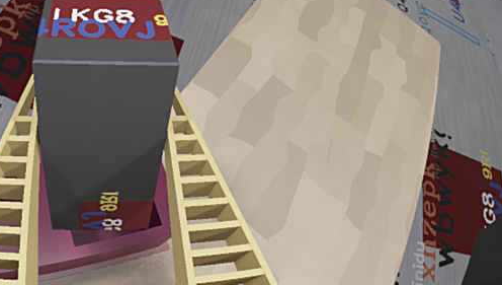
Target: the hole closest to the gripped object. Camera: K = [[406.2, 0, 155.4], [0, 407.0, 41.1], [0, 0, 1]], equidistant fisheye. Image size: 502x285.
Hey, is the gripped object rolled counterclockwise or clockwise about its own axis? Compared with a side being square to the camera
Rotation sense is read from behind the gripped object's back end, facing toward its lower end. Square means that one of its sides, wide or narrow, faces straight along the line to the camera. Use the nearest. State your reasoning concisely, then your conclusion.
Across its lower end, its midline runs from (55, 192) to (141, 191)
Square to the camera, that would run from (55, 190) to (141, 193)
So it's rolled about 3° counterclockwise
Final answer: Counterclockwise
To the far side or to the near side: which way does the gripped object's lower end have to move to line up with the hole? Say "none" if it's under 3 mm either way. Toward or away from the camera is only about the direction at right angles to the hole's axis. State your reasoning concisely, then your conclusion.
Lower end at (98, 192), hole at (107, 194)
Gap along the axis ≈ 28.0 mm
Pushed straight in, it lands at (92, 210)
Its miss has a component of 20.0 px to the near side
Scale that way ≈ 2.13 px/mm
Offset = 20.0 / 2.13 = 9.4 mm
Final answer: Far side
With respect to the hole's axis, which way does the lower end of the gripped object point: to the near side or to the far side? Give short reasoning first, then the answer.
Lower end at (98, 192)
50 mm back along its center line: (101, 92)
If it were straight, that would be at (116, 139)
The difference has a component of 42.7 px to the far side
At about 3.17 px/mm, that's 42.7 / 3.17 = 13.5 mm
Its back end leans asin(13.5 / 50) = 16° that way, so its lower end points to the near side
Final answer: Near side
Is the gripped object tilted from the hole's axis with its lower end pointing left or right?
Right
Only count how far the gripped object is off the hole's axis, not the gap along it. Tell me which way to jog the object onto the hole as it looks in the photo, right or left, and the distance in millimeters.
Right, 3.5 millimeters
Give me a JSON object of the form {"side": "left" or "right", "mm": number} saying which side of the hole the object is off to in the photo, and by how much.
{"side": "left", "mm": 3.5}
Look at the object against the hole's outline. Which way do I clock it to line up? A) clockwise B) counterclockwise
B
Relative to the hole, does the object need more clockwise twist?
No.
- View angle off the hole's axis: 18°
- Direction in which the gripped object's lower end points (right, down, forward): [-0.11, 0.83, 0.55]
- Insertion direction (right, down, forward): [-0.22, 0.61, 0.76]
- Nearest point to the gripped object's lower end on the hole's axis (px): (115, 174)
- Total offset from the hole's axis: 10.0 mm
